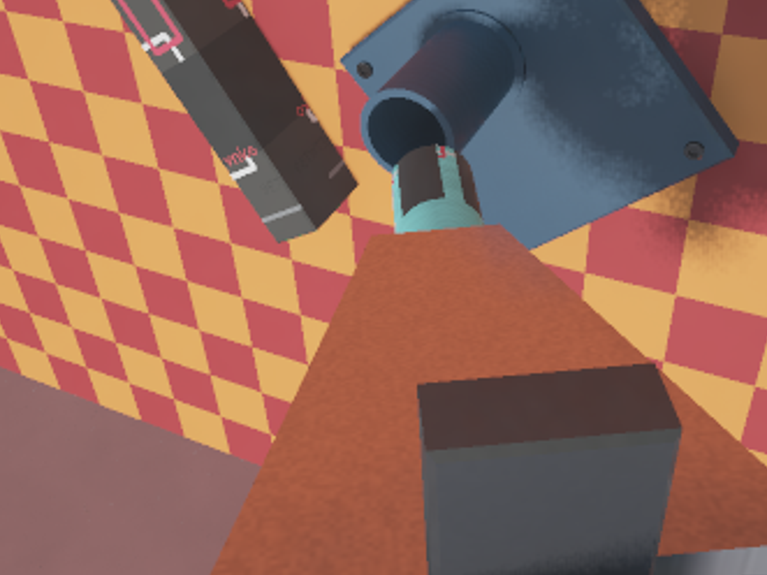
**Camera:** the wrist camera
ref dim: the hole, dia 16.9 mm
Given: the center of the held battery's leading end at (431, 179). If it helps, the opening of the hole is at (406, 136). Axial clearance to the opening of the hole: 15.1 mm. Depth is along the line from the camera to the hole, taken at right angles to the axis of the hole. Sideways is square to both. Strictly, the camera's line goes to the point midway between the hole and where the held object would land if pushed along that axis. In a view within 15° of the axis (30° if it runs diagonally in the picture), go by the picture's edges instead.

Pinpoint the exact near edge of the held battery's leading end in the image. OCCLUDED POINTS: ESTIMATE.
(452, 148)

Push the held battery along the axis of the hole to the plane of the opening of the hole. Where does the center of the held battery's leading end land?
(465, 138)

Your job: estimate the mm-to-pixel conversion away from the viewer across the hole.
4.0

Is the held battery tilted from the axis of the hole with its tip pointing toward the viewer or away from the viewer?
away

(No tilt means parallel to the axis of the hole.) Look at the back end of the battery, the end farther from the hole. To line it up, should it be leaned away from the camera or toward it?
Away

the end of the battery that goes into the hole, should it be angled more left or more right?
right

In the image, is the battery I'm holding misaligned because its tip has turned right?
No

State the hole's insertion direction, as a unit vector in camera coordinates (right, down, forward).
[0.45, -0.57, 0.69]

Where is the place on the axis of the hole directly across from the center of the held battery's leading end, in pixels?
(370, 176)

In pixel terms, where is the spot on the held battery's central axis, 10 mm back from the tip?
(436, 212)

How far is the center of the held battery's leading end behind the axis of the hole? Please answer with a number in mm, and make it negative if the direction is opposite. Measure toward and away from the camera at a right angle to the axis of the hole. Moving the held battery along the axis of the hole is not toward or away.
-9

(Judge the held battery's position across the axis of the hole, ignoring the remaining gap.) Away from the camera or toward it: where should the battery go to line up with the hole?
Away from it
